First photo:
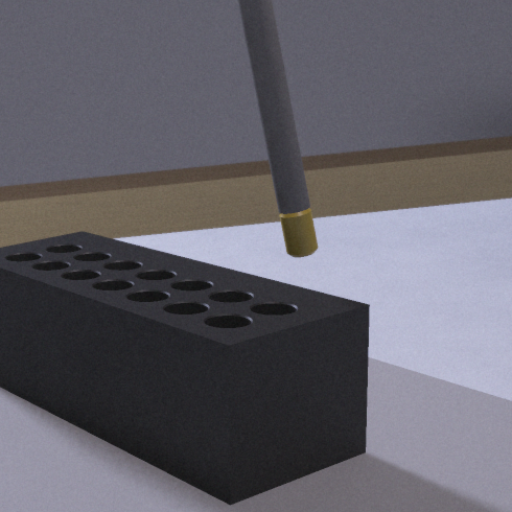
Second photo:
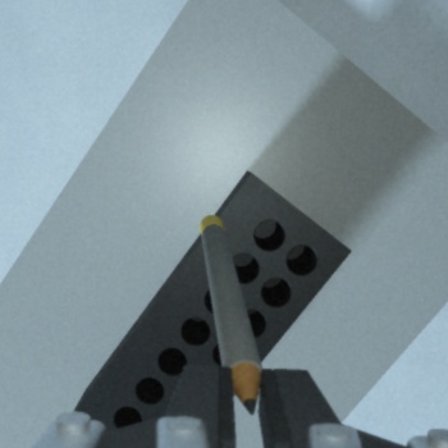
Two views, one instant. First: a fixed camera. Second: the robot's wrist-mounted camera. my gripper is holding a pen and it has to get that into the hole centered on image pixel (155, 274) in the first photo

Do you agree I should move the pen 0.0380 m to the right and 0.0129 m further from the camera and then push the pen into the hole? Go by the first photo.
No. That move goes the wrong way. Tilt the pen's tail end 11 degrees to the right and 2 degrees further from the camera, pivoting on its leading end. Shift the pen 0.0380 m to the left and 0.0129 m further from the camera. Then guide it straight in.
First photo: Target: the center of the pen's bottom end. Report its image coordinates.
x=303, y=253
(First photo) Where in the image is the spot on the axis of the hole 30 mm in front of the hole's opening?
x=153, y=165
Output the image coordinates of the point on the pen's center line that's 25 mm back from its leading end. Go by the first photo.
x=284, y=158
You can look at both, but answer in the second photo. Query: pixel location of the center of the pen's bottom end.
x=211, y=225
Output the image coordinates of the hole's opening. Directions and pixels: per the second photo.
x=195, y=331
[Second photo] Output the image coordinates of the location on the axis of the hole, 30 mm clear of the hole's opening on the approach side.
x=192, y=355
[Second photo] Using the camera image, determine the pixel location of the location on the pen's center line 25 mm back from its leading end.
x=216, y=248
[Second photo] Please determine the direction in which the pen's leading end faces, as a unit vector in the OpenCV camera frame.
[-0.05, -0.45, 0.89]
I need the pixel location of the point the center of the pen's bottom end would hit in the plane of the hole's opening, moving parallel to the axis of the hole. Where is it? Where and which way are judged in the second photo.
x=211, y=222
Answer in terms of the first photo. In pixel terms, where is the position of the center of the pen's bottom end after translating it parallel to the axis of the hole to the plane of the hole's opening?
x=302, y=286
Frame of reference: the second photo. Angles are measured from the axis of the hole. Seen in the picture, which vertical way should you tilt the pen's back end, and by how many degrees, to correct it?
Up, 10°
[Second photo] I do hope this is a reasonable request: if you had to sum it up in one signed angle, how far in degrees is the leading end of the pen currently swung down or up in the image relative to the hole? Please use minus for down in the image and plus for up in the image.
+10°
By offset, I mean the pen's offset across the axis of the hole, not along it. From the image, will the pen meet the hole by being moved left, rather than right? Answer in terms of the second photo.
Yes
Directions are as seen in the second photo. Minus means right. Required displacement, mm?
5.7 mm
